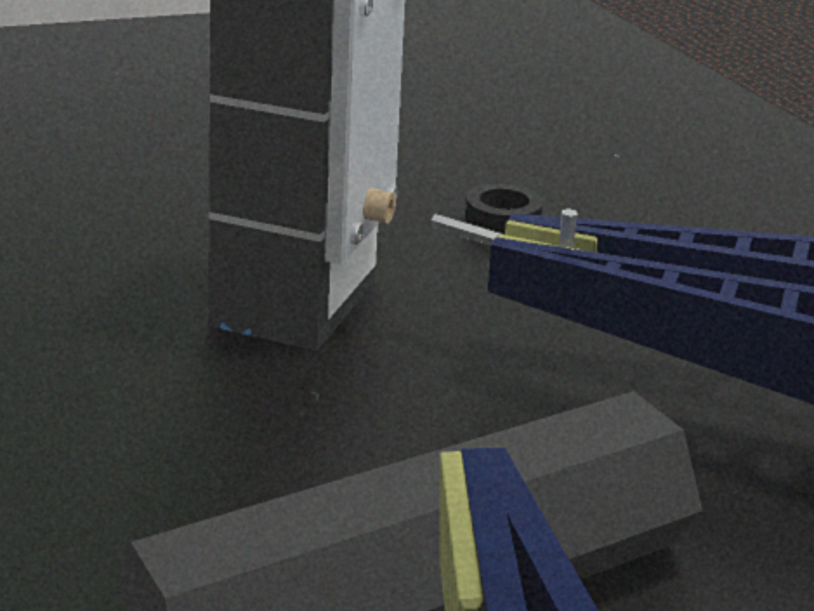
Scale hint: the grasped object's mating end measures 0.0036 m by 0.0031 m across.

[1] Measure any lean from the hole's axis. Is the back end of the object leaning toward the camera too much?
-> Yes
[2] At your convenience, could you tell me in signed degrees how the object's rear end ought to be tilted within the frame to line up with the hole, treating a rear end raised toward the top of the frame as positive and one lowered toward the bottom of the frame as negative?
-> +5°
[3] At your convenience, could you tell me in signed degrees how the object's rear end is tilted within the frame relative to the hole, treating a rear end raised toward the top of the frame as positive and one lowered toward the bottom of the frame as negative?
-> -5°
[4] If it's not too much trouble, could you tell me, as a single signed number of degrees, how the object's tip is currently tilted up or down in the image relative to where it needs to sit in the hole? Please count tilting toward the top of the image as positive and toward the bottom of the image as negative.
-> +5°
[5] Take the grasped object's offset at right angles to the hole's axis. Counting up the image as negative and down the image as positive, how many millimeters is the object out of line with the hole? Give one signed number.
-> +1 mm
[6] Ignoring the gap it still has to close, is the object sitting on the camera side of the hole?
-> No
